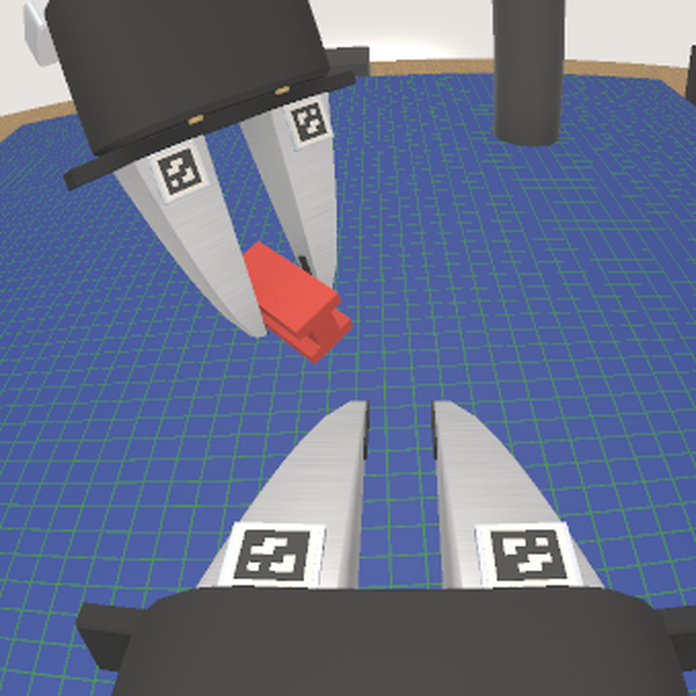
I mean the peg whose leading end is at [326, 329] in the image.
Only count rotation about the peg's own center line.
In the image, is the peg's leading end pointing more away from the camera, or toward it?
Toward
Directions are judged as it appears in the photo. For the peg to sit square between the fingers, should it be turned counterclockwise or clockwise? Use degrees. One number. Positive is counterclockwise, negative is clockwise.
-19
